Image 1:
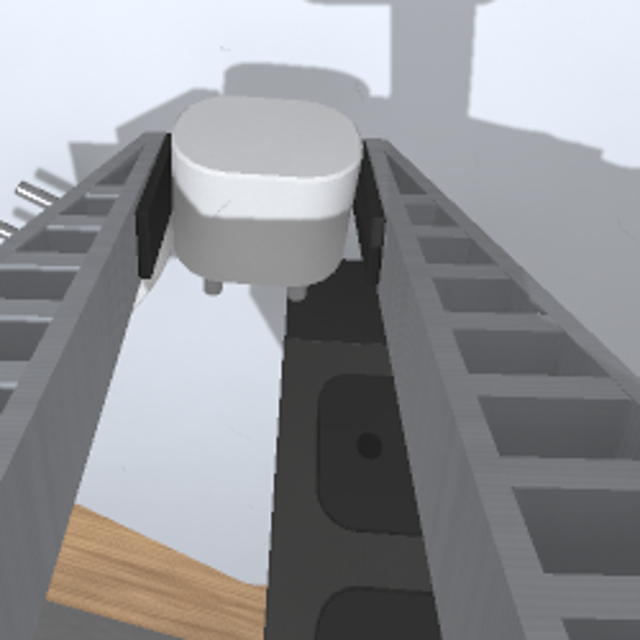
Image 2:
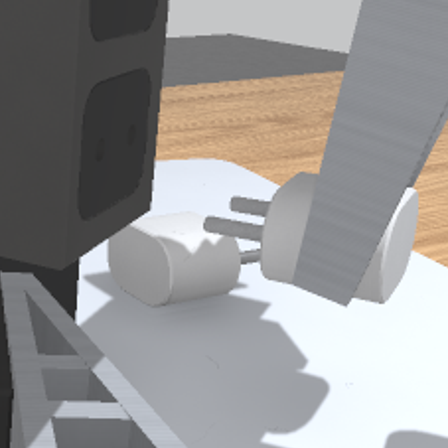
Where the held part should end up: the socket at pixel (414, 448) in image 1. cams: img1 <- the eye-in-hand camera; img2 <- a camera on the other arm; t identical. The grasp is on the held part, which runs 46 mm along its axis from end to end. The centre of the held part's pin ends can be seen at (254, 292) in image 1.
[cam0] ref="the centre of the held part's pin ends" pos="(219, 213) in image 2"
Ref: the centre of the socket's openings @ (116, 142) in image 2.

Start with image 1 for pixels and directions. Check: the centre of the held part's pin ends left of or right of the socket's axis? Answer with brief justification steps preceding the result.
Tip at (254, 292), socket at (414, 448)
Gap along the axis ≈ 16.6 mm
Pushed straight in, it lands at (254, 337)
Its miss has a component of 170.0 px left
Scale that way ≈ 4.45 px/mm
Offset = 170.0 / 4.45 = 38.2 mm
Answer: left
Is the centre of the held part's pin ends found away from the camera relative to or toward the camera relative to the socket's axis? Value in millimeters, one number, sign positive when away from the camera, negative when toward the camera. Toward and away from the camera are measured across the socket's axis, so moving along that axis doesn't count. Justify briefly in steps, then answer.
Image 1: tip at (254, 292), socket at (414, 448)
Image 2: tip at (219, 213), socket at (116, 142)
Let g be the gap along the axis, d the offset away from image 1's camera, and s the offset to the right in image 1
s ≈ -38.2 mm
In image 1 it looks 17.8 mm out along the axis: 0.5 g + 0.84 d + 0.21 s = 17.8
In image 2 it looks 30.4 mm out along the axis: 0.93 g + 0.06 d - 0.36 s = 30.4
Solving: g = 16.6 mm, d = 20.9 mm
Answer: 20.9
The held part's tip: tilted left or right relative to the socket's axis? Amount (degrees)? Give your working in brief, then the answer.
Tip at (254, 292)
30 mm back along its center line: (262, 195)
If it were straight, that would be at (254, 193)
The difference has a component of 9.2 px right
At about 4.88 px/mm, that's 9.2 / 4.88 = 1.9 mm
Its tail end leans asin(1.9 / 30) = 4° that way, so its tip points left
Answer: 4° left
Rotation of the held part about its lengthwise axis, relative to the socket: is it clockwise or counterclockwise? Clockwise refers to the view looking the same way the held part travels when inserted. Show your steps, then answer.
Across its tip, its midline runs from (203, 289) to (304, 295)
Matched to the socket, that would run from (204, 286) to (304, 297)
So it's rolled about 3° counterclockwise
Answer: counterclockwise
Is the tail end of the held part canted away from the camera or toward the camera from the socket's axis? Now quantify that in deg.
1° toward
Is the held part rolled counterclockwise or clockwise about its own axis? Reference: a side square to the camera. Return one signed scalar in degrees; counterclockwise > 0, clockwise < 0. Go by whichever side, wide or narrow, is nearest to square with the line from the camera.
1
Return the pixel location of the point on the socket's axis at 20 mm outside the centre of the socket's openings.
(428, 393)
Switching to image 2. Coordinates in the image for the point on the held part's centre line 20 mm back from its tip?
(293, 226)
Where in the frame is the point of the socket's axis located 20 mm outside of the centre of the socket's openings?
(196, 154)
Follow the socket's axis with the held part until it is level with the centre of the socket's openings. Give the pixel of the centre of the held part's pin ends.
(160, 202)
